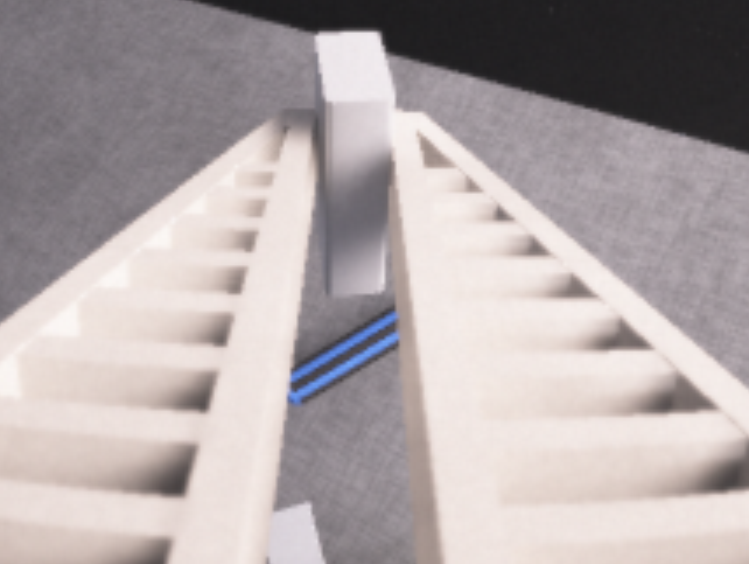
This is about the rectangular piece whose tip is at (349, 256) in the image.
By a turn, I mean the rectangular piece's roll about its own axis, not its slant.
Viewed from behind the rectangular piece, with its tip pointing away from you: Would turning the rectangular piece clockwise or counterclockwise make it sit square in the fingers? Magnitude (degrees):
Clockwise, 8°
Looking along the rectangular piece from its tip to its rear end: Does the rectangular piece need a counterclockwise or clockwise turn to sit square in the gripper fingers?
Counterclockwise
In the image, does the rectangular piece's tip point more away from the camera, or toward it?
Away
